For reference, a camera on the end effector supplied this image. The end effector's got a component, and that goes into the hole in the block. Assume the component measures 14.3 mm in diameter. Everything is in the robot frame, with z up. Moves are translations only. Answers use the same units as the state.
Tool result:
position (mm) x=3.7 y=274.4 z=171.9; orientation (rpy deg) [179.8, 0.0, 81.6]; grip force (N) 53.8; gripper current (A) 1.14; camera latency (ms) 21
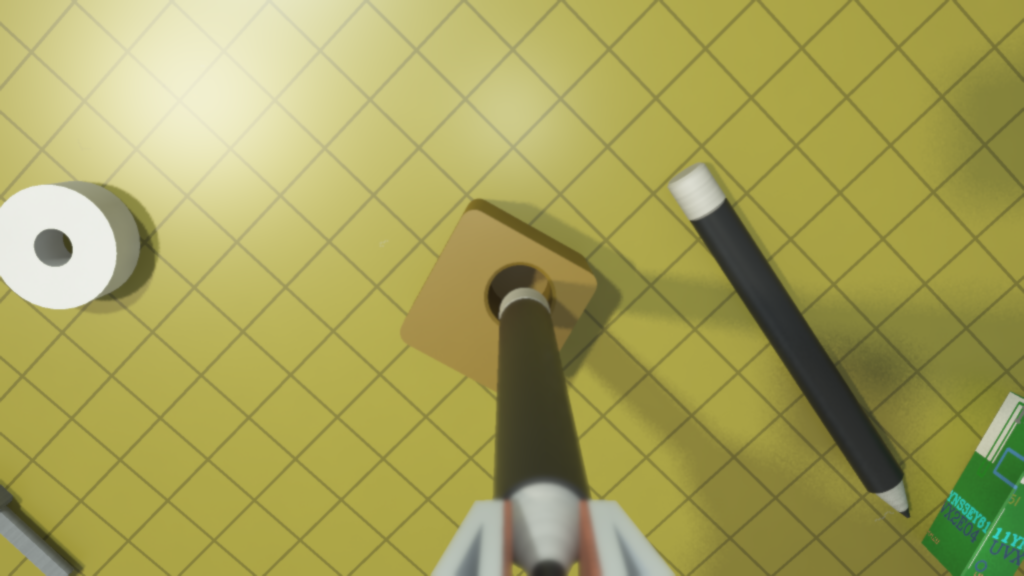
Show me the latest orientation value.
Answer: [179.8, 0.0, 81.6]

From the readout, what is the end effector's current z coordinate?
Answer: 171.9
